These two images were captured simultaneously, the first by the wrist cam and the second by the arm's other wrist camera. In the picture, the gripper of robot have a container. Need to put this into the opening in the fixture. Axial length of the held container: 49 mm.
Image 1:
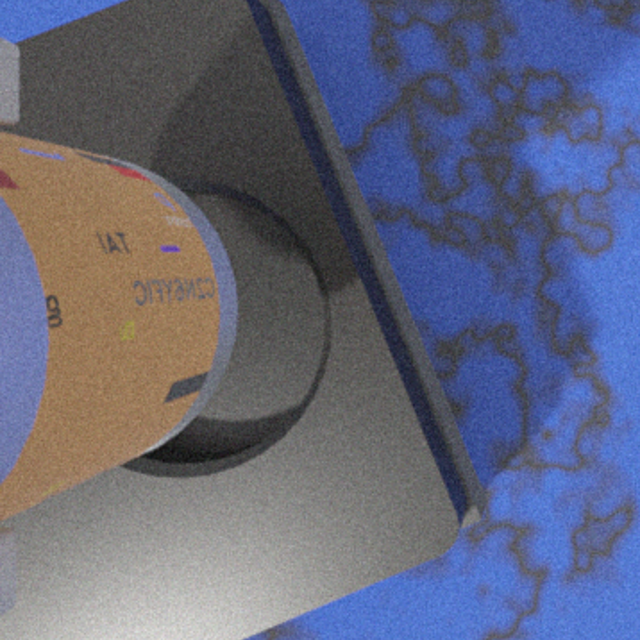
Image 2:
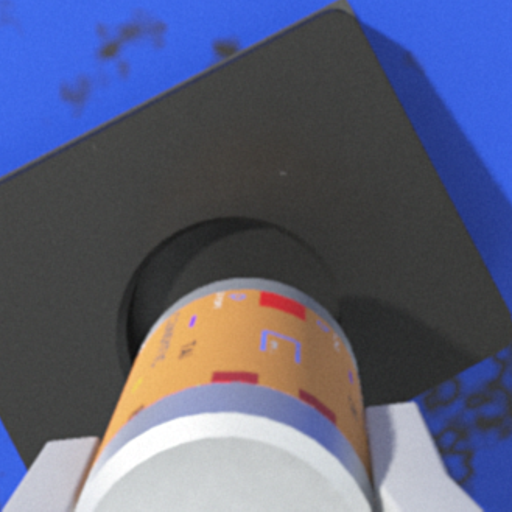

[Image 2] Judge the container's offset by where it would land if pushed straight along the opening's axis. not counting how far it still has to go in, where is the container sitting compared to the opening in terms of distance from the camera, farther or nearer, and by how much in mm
nearer, 2 mm

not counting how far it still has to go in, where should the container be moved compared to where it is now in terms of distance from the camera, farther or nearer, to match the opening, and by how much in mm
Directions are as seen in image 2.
farther, 2 mm

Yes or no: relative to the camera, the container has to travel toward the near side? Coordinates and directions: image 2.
No

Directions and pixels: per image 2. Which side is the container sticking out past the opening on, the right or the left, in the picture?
right

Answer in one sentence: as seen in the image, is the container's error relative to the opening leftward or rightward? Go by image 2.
Its error is rightward.

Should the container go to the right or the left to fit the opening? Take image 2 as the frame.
It should go to the left.
